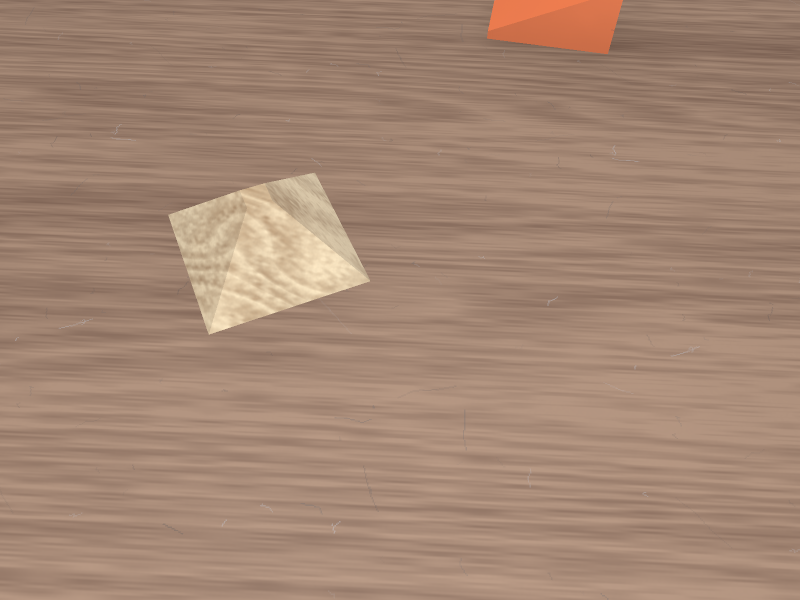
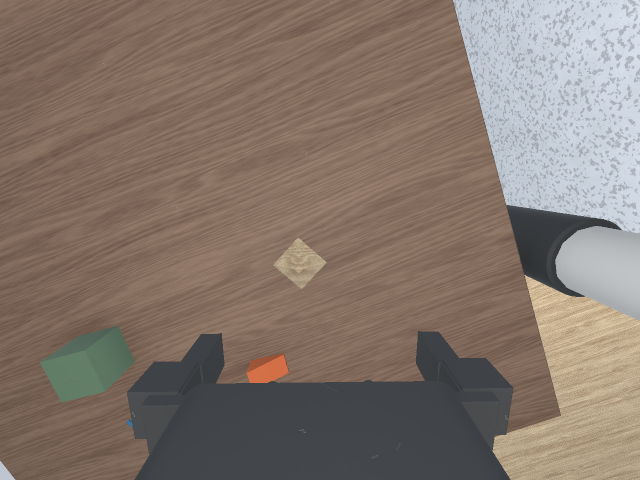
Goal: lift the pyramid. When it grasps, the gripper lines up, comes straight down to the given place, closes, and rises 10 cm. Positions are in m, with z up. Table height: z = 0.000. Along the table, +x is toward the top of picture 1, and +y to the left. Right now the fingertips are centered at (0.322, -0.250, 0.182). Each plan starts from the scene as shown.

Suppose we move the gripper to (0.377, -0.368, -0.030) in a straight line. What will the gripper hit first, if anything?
The table

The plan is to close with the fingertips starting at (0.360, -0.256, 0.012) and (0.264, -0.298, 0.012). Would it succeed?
No.

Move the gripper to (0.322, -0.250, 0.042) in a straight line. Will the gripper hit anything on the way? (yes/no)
no

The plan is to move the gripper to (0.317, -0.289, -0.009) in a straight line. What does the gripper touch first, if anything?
The table
